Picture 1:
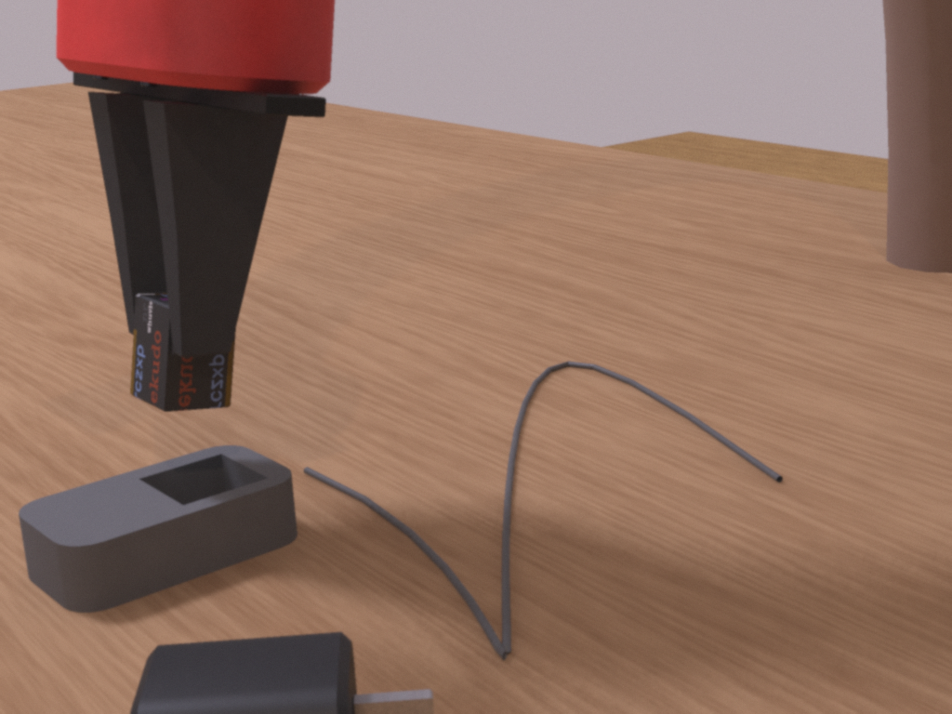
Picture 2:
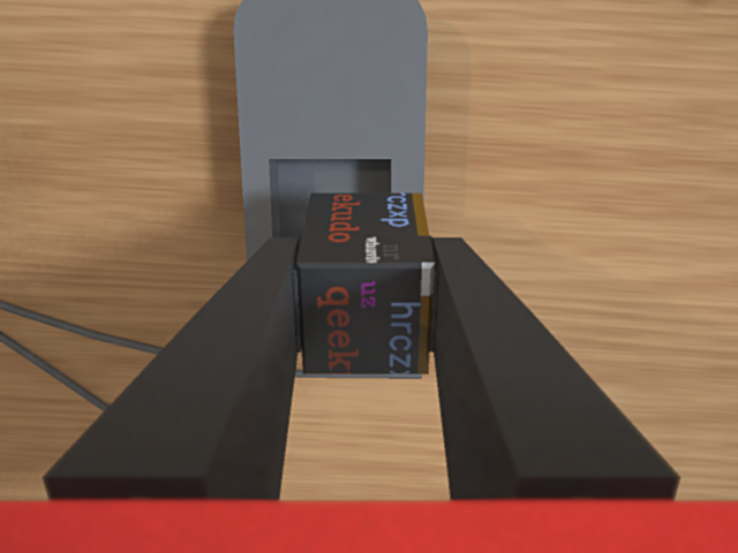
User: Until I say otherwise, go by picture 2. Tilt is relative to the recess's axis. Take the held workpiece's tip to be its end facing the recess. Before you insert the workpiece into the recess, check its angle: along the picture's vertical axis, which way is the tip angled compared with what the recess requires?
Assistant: Up
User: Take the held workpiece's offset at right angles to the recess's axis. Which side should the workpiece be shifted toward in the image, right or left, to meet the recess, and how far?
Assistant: Left, 10 mm
